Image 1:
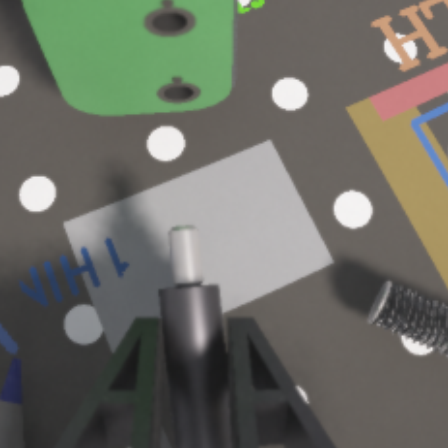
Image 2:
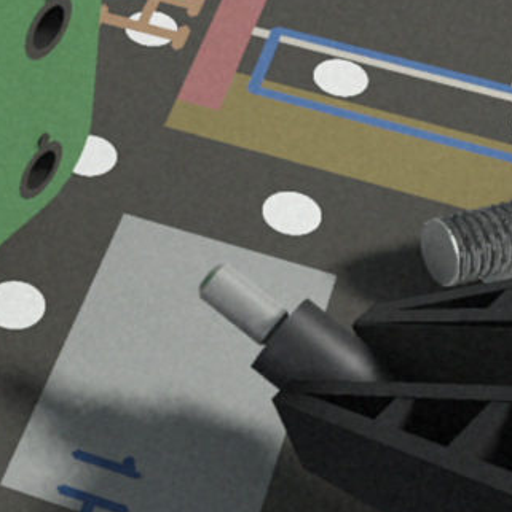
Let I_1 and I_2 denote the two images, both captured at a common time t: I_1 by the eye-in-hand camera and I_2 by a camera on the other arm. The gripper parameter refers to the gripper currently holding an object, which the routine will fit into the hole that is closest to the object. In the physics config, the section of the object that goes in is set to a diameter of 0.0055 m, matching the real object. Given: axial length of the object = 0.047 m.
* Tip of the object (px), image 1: (182, 226)
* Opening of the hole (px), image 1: (178, 93)
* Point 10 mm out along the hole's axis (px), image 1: (181, 139)
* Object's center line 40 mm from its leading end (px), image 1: (205, 442)
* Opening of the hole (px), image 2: (40, 170)
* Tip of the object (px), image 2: (208, 276)
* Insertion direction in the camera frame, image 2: [-0.75, -0.49, 0.44]
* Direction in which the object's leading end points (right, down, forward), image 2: [-0.74, -0.62, 0.26]
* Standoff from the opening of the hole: 27 mm
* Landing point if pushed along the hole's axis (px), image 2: (38, 170)
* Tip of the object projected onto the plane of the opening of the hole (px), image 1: (175, 92)
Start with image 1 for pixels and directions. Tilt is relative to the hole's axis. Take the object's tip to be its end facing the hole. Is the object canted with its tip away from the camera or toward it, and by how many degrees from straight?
Tip toward the camera, 13°
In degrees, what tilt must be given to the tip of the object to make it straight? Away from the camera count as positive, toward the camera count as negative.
+13°
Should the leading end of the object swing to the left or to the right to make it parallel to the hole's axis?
Right
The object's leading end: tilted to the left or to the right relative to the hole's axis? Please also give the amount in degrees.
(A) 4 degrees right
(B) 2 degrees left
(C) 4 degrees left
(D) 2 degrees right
B
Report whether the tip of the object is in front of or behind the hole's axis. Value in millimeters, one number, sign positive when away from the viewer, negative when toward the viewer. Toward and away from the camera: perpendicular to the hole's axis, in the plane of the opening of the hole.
0
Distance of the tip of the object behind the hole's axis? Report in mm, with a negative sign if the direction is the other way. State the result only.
0
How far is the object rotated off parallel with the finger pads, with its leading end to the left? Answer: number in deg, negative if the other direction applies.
5
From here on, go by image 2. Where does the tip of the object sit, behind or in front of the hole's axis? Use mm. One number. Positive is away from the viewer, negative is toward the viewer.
-1
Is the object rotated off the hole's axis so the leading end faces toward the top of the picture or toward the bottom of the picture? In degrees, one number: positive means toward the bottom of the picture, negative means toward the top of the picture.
-7
